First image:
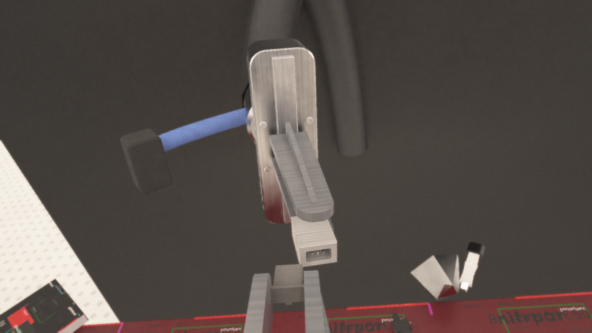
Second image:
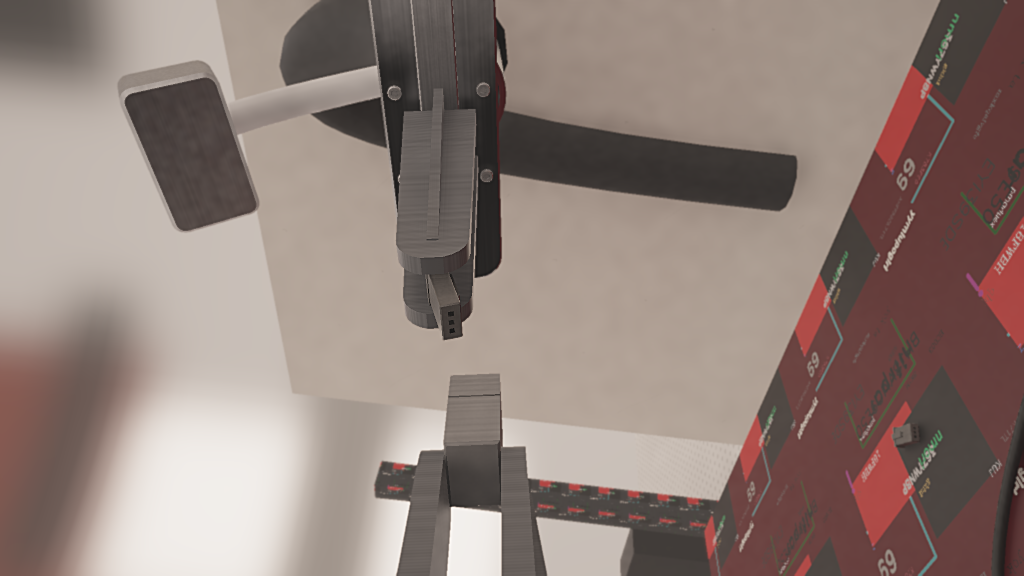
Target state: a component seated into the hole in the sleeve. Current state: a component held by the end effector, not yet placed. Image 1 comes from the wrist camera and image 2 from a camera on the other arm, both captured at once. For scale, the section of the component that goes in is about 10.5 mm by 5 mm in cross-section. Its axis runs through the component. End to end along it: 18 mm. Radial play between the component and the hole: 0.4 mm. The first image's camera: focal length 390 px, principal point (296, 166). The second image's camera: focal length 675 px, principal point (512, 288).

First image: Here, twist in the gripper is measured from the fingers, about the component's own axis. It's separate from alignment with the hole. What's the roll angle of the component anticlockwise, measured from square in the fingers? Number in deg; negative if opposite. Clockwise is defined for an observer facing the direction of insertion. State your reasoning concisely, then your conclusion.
Across its tip, its midline runs from (275, 271) to (302, 269)
Square in the fingers, that would run from (275, 271) to (302, 269)
So it's rolled about 0°
Answer: 0
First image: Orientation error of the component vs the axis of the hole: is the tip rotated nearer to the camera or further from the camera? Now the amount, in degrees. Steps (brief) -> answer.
Tip at (289, 270)
10 mm back along its center line: (288, 283)
If it were straight, that would be at (293, 288)
The difference has a component of 5.7 px nearer to the camera
At about 2.05 px/mm, that's 5.7 / 2.05 = 2.8 mm
Its tail end leans asin(2.8 / 10) = 16° that way, so its tip points further from the camera
Answer: further, 16°
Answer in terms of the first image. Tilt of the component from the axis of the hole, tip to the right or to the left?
right
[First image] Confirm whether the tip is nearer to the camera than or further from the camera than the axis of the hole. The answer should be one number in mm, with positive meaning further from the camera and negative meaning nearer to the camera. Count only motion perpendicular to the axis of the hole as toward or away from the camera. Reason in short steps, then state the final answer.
The first image: tip at (289, 270), hole at (318, 255)
The second image: tip at (451, 322), hole at (477, 403)
Let g be the gap along the axis, d the offset away from the first image's camera, and s the offset to the right in the first image
s ≈ -13.2 mm
In the first image it looks 2.0 mm out along the axis: 0.66 g + 0.75 d + 0.04 s = 2.0
In the second image it looks -6.9 mm across the axis (right is positive): 1.0 d - 0.07 s = -6.9
Solving: g = 12.7 mm, d = -7.8 mm
Answer: -7.8
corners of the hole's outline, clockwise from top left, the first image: (305, 251), (331, 248), (331, 258), (306, 262)
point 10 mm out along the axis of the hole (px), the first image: (323, 270)
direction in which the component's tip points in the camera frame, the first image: [0.01, -0.20, 0.98]
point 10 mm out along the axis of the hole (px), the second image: (478, 379)
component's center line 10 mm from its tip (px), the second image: (443, 298)
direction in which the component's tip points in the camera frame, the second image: [0.28, 0.54, -0.79]
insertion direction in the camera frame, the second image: [0.02, 0.44, -0.90]
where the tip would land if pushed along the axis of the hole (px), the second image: (448, 351)
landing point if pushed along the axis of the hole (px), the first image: (284, 249)
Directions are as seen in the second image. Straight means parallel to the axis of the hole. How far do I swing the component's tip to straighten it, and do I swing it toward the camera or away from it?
7°, toward the camera
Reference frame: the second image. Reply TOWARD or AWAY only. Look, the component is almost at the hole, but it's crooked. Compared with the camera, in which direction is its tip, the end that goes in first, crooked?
AWAY
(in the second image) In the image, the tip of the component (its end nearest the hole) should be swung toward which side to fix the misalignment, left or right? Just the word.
left
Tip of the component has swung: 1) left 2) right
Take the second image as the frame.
2
